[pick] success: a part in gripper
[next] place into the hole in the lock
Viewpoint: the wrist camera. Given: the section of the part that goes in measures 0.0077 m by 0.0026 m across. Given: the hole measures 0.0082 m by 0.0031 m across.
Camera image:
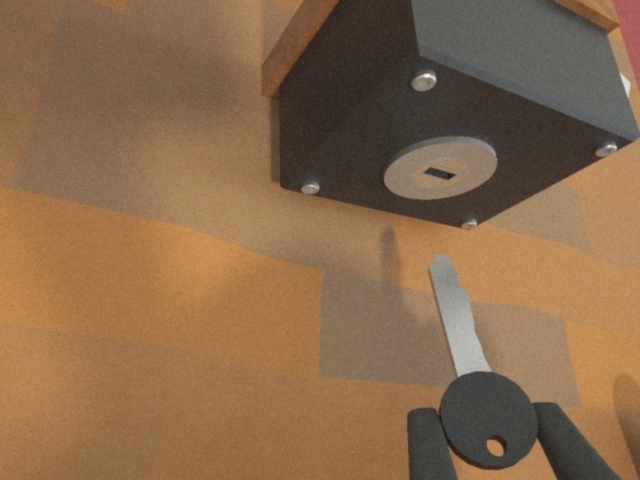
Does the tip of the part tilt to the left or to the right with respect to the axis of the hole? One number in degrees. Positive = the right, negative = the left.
-7

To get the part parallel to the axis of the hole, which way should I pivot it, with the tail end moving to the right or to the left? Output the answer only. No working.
left

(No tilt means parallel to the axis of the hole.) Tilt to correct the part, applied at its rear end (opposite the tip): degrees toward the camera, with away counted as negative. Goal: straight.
-11°

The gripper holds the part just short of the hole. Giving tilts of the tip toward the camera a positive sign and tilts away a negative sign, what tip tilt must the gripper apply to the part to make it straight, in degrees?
+11°

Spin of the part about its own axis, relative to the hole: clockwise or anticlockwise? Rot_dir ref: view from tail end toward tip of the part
anticlockwise

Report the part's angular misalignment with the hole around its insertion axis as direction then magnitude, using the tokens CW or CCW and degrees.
CCW 30

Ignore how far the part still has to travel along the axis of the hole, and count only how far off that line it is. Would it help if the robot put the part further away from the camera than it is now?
No

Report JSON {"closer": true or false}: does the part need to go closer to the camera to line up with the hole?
{"closer": true}

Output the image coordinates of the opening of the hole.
(439, 173)

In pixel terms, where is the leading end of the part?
(440, 257)

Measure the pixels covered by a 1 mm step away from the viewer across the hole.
2.1

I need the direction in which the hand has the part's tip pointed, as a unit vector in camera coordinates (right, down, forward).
[-0.10, -0.81, 0.58]

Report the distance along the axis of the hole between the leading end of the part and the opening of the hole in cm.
1.57 cm

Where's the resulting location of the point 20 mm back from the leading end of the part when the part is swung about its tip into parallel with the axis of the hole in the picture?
(452, 336)

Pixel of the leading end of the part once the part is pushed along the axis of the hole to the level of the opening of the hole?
(432, 201)

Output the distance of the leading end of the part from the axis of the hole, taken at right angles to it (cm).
1.45
